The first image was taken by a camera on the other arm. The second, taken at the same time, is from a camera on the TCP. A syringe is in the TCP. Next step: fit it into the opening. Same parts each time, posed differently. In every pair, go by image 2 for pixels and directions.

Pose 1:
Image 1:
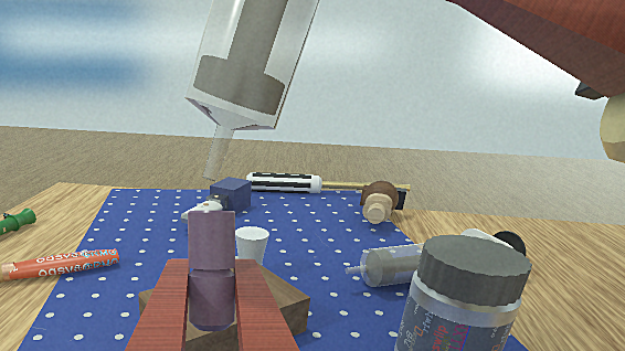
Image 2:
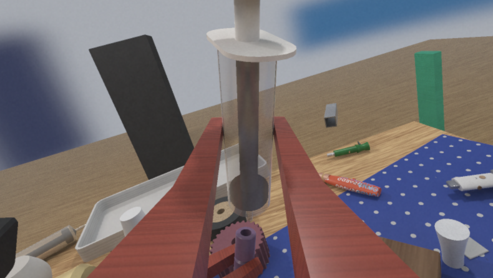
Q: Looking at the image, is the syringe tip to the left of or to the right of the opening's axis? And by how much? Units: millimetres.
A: 1 mm right

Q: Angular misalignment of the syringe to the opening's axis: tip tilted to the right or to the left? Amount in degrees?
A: 3 deg right

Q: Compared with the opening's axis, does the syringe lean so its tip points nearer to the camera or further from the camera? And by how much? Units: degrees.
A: 21 deg further
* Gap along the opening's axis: 7 mm

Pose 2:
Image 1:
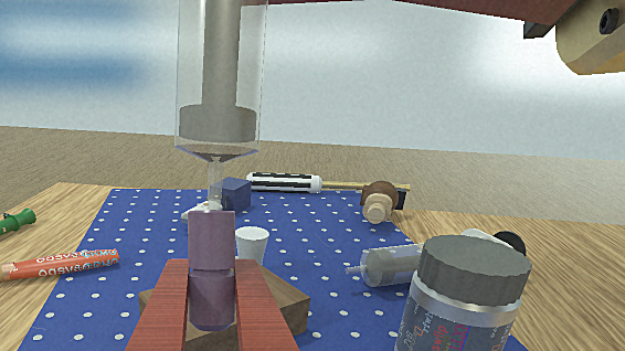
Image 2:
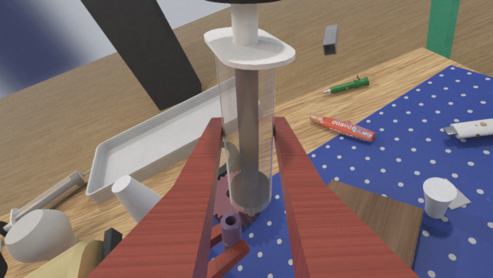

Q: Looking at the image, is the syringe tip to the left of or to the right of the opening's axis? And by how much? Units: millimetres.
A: 11 mm right

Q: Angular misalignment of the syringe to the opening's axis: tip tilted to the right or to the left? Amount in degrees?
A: 1 deg right

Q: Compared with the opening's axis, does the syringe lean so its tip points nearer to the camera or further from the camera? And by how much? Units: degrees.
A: 3 deg further
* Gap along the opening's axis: 0 mm

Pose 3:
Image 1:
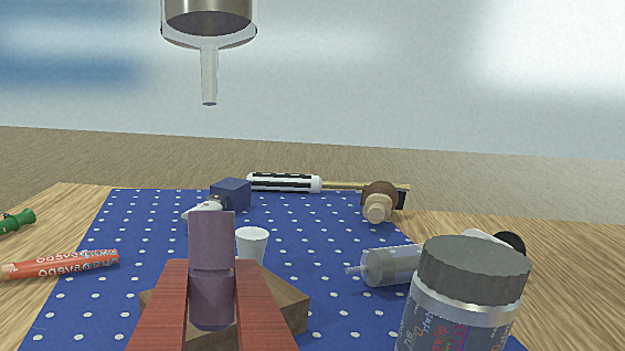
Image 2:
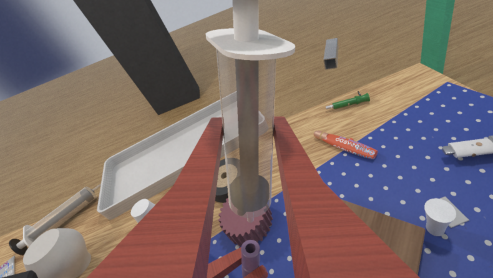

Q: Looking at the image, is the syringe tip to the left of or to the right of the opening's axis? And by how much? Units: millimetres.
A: 0 mm

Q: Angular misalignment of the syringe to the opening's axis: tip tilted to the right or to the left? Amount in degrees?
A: 0 deg

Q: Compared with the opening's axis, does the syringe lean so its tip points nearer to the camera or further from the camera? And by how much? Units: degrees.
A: 1 deg nearer
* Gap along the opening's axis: 23 mm

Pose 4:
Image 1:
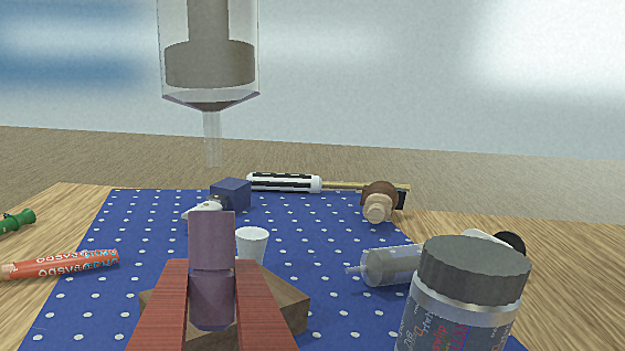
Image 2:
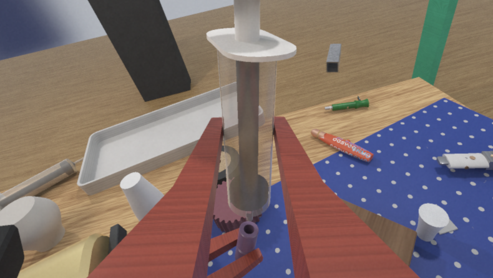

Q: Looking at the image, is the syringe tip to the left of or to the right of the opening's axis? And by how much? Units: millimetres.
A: 1 mm left

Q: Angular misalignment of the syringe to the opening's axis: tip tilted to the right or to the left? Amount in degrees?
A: 7 deg right

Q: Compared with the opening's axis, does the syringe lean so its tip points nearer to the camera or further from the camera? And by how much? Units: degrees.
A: 2 deg further
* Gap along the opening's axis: 9 mm

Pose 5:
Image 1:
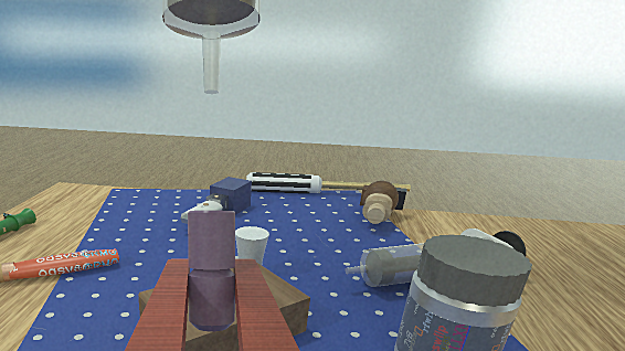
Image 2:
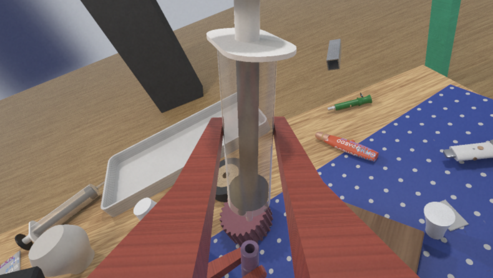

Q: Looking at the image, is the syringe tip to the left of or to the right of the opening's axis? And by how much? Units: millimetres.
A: 0 mm

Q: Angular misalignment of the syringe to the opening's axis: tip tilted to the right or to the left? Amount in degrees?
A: 0 deg

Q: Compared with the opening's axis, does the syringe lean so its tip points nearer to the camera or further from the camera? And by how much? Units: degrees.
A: 0 deg
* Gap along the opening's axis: 26 mm
